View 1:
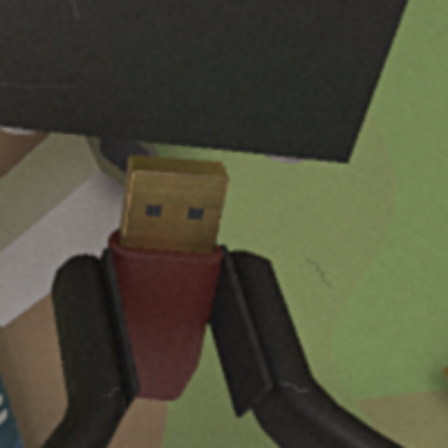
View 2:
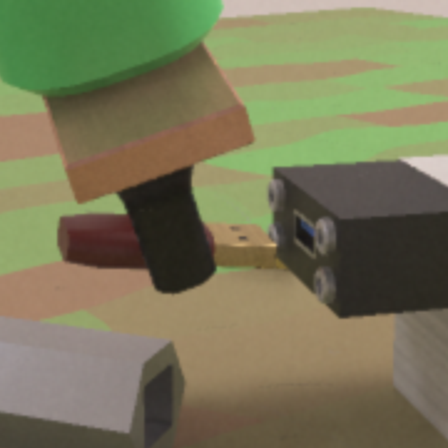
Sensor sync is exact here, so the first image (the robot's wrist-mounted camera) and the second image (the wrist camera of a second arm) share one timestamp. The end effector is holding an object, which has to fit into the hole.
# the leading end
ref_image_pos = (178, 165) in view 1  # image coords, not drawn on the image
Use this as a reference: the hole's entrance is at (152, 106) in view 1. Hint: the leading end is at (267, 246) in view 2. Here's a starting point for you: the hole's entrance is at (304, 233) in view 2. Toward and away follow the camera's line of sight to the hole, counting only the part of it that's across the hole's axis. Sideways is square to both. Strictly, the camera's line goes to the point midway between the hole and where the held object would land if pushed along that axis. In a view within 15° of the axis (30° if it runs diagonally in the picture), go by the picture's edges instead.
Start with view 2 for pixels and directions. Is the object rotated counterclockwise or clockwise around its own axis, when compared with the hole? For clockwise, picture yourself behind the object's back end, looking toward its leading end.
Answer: clockwise

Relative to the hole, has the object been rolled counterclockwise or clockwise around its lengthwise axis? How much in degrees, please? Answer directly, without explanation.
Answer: clockwise, 4 deg

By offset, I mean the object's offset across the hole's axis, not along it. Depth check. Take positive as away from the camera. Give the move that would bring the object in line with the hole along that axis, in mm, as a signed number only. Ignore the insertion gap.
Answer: +4.2

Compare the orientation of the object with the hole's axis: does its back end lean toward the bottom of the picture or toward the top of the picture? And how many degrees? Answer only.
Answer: up, 6 deg

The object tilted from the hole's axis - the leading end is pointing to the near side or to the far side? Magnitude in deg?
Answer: far side, 3 deg

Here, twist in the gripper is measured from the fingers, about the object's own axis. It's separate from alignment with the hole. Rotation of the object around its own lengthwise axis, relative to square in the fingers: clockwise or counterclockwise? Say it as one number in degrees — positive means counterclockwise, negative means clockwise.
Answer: 10
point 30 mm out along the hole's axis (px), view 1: (120, 281)
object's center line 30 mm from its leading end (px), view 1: (147, 342)
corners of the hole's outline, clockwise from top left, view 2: (295, 213), (315, 229), (314, 255), (294, 237)
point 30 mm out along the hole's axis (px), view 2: (150, 245)
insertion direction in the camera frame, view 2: [0.96, -0.05, 0.27]
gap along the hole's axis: 8.8 mm
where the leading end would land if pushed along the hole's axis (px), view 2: (312, 242)
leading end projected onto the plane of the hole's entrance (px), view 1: (190, 108)
